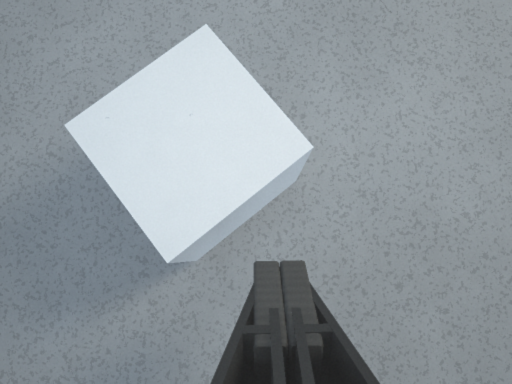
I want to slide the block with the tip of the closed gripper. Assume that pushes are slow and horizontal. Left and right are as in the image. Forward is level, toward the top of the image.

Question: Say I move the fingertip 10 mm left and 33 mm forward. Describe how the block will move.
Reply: It slides, and turns counterclockwise by about 15° (seen from above).
